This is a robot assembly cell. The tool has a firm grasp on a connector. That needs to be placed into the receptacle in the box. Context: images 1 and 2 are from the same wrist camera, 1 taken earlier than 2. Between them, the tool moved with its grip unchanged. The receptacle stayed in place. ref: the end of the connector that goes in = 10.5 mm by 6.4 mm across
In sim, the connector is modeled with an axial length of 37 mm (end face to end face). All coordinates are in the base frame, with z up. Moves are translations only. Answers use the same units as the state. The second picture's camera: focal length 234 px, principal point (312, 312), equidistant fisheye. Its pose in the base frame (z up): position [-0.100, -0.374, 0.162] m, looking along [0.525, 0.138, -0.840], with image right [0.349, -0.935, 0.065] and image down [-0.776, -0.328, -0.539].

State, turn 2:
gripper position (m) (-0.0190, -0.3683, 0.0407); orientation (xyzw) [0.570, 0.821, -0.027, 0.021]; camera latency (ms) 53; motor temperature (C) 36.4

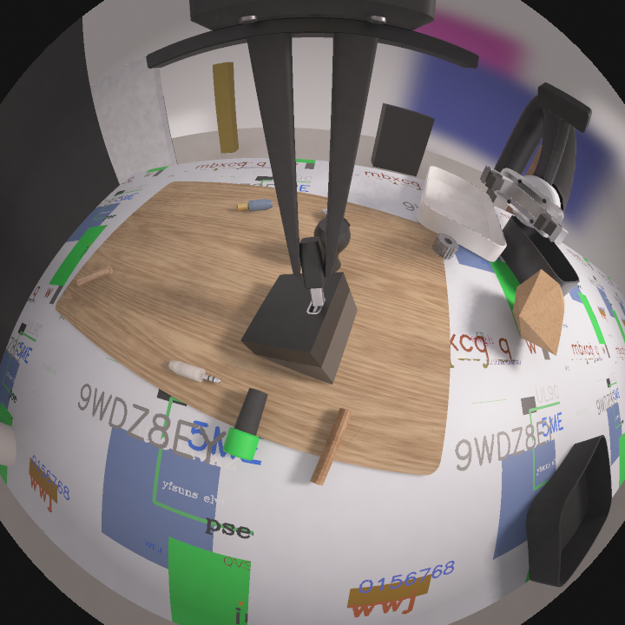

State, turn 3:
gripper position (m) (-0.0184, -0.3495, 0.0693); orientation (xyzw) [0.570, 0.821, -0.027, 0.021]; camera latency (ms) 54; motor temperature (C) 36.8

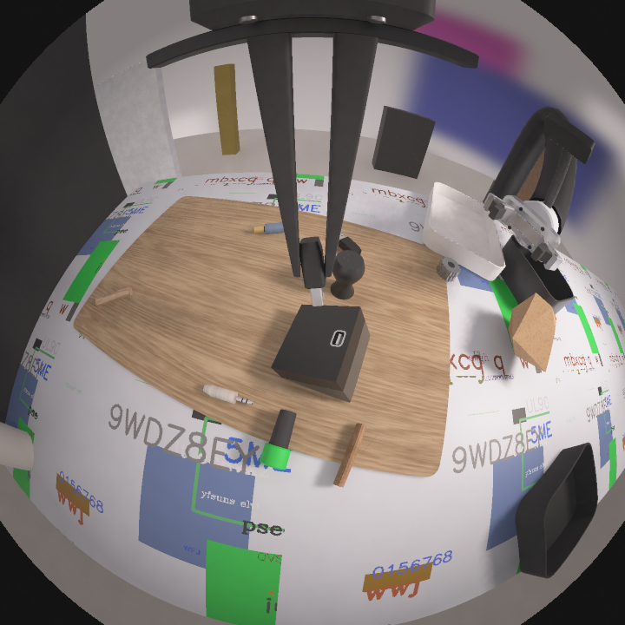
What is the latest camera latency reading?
54 ms
